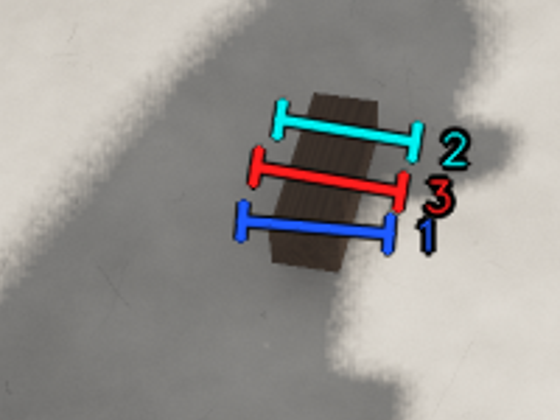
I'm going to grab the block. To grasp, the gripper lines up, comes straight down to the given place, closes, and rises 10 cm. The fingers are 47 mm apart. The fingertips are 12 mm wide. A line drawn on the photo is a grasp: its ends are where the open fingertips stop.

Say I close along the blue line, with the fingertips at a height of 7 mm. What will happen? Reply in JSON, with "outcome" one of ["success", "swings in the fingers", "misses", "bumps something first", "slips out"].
{"outcome": "success"}
